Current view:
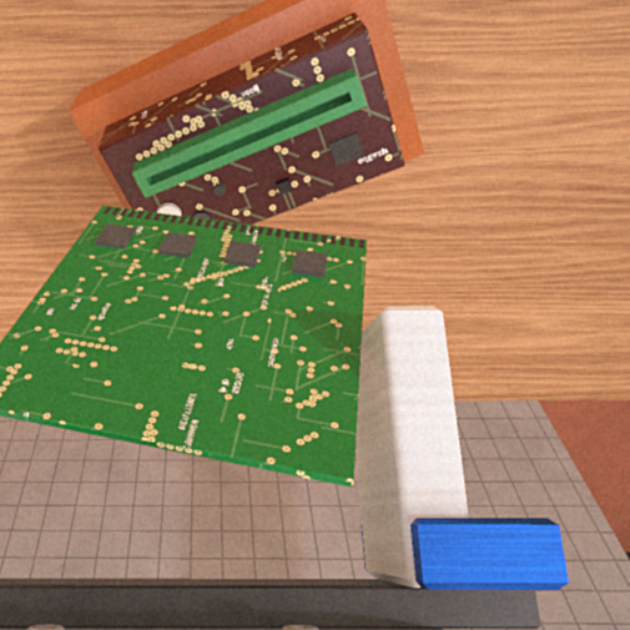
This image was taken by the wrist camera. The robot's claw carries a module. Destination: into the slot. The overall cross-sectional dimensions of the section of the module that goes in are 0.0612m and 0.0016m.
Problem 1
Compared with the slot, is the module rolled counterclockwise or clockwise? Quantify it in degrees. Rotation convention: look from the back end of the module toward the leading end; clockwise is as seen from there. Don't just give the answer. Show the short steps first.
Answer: Across its leading end, its midline runs from (107, 208) to (361, 242)
Matched to the slot, that would run from (121, 255) to (358, 187)
So it's rolled about 26° clockwise
Answer: Clockwise, 26°
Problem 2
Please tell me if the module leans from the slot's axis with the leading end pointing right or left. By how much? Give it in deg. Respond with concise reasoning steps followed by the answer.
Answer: Leading end at (229, 224)
50 mm back along its center line: (173, 365)
If it were straight, that would be at (237, 370)
The difference has a component of 63.4 px left
At about 5.92 px/mm, that's 63.4 / 5.92 = 10.7 mm
Its back end leans asin(10.7 / 50) = 12° that way, so its leading end points right
Answer: Right, 12°
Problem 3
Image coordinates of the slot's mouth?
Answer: (244, 141)
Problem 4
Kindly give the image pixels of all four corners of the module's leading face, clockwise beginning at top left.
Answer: (106, 205), (362, 238), (361, 245), (107, 211)
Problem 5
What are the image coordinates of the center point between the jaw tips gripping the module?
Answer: (175, 324)
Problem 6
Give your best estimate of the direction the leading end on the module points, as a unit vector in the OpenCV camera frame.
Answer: [0.25, -0.59, 0.77]
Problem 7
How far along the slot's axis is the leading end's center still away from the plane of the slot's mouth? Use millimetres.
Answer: 48.2 mm
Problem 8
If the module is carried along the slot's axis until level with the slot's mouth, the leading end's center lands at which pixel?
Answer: (225, 142)
